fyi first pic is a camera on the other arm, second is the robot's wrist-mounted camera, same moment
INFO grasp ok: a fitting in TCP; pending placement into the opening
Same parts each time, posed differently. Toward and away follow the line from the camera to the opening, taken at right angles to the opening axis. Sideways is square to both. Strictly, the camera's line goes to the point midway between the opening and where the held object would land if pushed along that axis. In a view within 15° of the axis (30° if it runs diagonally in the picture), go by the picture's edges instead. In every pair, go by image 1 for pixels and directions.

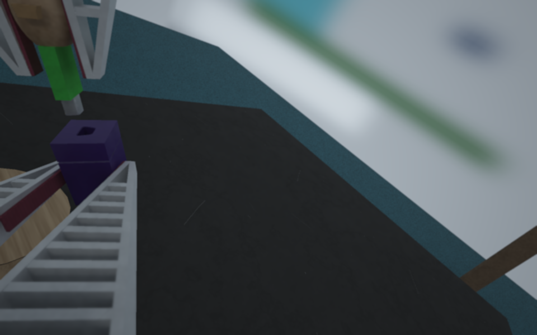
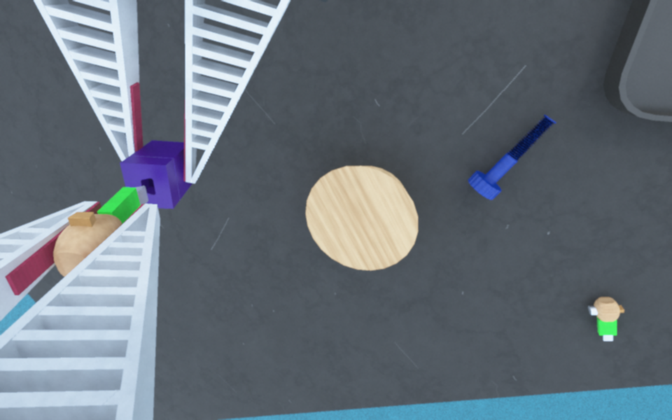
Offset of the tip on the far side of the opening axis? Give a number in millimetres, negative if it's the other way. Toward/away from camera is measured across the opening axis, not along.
-0.4

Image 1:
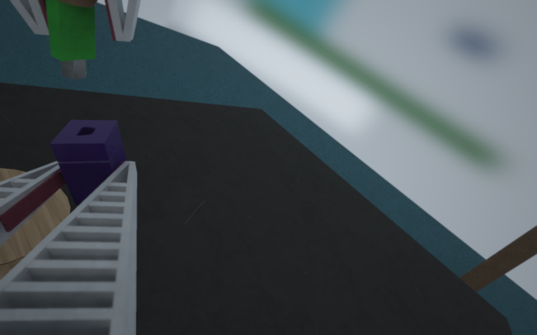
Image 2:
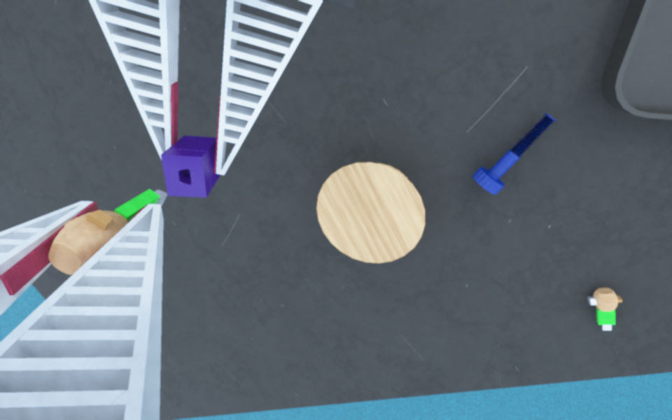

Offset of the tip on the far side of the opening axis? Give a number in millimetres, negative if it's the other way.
-1.0

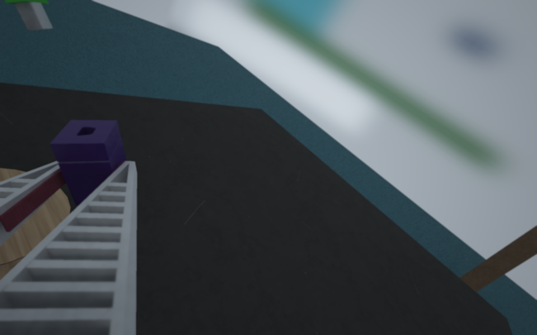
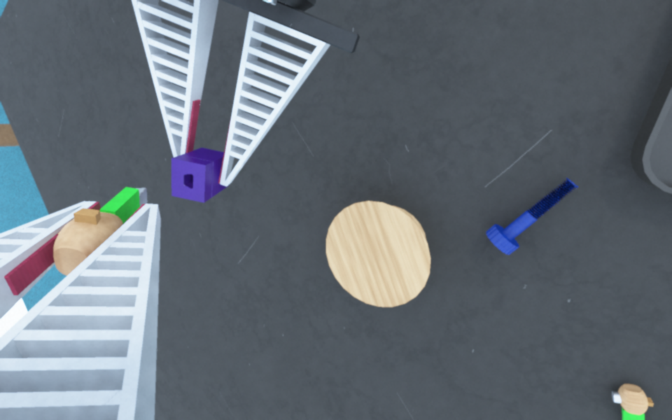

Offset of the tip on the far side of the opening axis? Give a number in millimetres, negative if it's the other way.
-3.2
